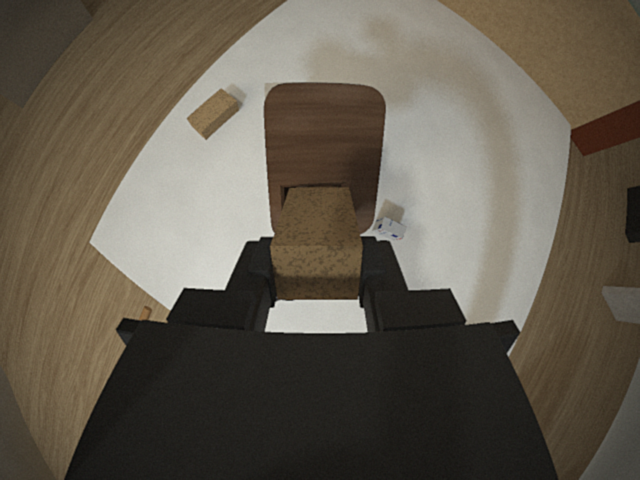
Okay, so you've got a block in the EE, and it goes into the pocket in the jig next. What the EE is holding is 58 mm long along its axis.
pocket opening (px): [313, 207]
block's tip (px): [319, 208]
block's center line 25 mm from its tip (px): [318, 230]
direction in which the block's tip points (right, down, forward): [0.02, -0.51, 0.86]
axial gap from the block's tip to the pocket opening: 6.8 mm
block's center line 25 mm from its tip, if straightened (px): [328, 233]

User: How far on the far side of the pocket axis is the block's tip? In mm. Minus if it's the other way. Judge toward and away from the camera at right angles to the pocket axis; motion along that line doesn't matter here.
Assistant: -1.9

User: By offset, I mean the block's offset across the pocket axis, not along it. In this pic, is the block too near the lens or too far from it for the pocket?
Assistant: Too near

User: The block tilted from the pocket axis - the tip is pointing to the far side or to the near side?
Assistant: far side

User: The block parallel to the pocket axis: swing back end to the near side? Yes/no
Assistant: no

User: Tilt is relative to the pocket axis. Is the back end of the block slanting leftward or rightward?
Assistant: It slants leftward.
